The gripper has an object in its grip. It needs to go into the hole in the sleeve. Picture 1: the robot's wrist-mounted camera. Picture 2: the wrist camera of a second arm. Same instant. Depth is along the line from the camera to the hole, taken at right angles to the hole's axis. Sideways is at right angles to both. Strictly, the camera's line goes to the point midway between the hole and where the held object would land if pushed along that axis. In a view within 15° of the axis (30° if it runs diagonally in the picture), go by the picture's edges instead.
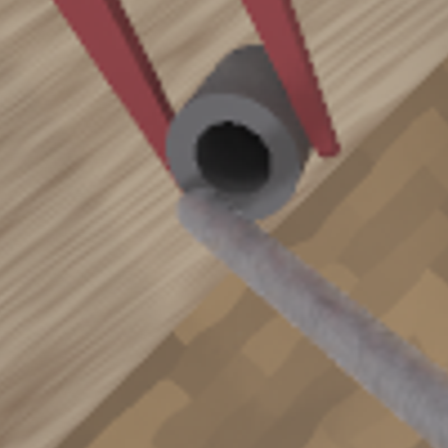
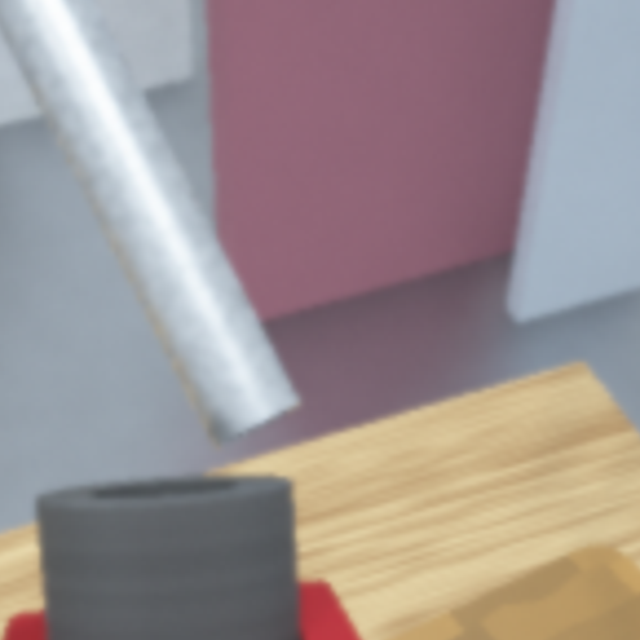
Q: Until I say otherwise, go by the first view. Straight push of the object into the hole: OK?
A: Not yet. Swing the object's rear end 19° left and 17° away from the camera, pivoting on its tip. Shift the object 8.3 mm toward the camera. Then slide it straight in.
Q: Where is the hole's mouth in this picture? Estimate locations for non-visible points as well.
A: [233, 159]
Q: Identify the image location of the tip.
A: [202, 212]
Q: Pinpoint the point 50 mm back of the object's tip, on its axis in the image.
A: [319, 309]
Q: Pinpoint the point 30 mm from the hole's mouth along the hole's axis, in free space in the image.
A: [197, 219]
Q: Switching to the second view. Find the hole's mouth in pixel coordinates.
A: [163, 489]
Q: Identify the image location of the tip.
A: [257, 426]
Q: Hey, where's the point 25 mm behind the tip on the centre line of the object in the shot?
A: [95, 110]
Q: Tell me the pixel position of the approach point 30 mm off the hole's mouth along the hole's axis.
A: [130, 28]
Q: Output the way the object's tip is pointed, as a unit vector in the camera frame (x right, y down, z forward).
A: [0.46, 0.89, 0.06]
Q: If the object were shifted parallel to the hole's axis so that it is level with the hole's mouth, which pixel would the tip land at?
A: [260, 475]
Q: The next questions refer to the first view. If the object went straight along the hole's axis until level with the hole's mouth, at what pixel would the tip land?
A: [206, 205]
